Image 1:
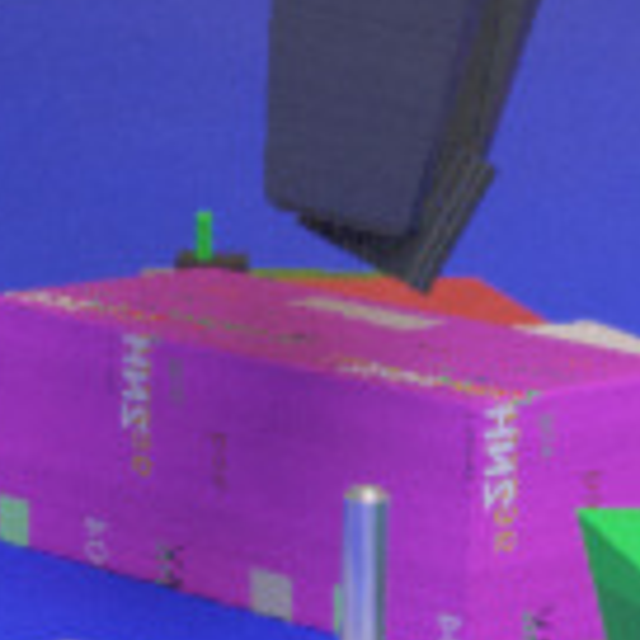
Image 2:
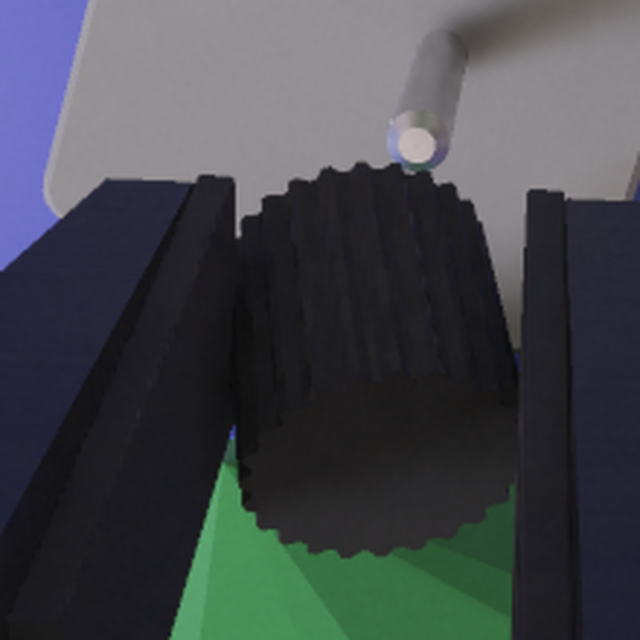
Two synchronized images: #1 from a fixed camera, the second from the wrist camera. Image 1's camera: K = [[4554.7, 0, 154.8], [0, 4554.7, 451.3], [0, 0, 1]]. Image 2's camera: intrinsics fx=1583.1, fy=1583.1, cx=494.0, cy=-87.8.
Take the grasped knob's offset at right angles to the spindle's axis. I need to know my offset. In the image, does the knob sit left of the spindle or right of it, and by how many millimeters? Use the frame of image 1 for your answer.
Left of it, 1.2 mm

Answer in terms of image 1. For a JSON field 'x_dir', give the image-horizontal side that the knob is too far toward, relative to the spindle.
left

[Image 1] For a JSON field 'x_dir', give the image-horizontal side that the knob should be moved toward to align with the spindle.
right

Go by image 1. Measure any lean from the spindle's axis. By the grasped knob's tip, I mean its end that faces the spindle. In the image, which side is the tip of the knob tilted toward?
Left

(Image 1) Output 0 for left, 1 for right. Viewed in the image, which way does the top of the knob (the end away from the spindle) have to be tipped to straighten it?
0

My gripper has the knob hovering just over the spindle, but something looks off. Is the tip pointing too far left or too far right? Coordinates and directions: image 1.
Too far left.

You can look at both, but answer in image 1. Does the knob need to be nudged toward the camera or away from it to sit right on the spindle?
Away from it

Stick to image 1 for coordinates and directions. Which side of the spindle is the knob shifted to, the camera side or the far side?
The camera side, 1.4 mm.

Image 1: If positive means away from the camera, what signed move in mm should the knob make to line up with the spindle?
+1.4 mm

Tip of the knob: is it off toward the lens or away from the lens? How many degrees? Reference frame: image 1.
Toward the lens, 8°

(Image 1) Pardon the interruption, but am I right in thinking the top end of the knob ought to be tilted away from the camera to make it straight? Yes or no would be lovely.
No

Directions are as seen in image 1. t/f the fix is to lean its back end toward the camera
true
